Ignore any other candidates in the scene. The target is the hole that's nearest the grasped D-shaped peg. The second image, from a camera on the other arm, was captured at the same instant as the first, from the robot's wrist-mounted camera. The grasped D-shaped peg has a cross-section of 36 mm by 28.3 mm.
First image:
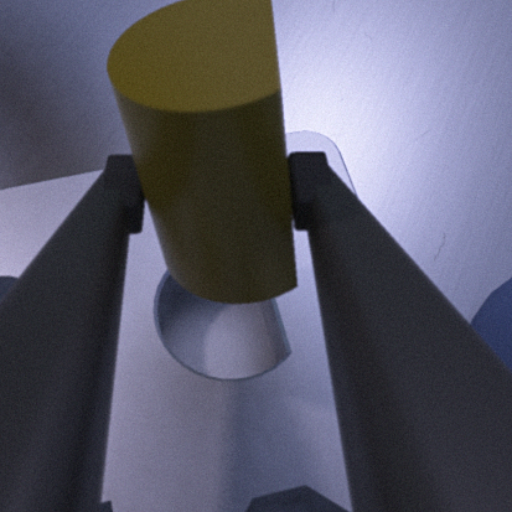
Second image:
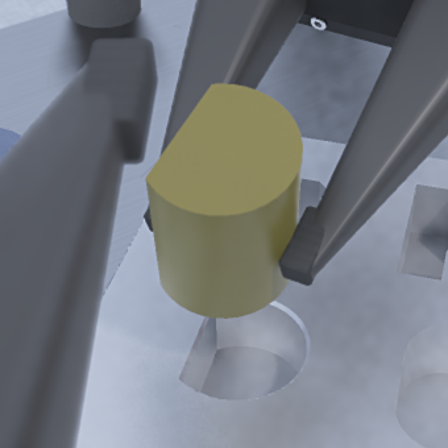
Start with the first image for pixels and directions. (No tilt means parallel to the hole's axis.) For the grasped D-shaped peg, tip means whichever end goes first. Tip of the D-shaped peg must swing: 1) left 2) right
1
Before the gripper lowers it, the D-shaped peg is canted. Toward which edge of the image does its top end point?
Left
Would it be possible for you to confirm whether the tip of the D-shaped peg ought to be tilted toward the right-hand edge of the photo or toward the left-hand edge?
It ought to be tilted toward the left-hand edge.
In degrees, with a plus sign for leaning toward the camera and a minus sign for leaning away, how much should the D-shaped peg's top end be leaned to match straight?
+14°
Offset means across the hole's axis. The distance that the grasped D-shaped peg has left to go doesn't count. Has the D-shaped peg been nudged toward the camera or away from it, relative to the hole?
Away from it
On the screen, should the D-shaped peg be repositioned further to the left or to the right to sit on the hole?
It should be repositioned further to the left.
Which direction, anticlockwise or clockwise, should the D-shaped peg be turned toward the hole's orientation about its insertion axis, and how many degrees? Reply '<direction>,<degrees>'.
anticlockwise,12
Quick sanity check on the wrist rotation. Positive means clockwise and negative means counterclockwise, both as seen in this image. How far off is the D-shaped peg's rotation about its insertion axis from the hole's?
12°
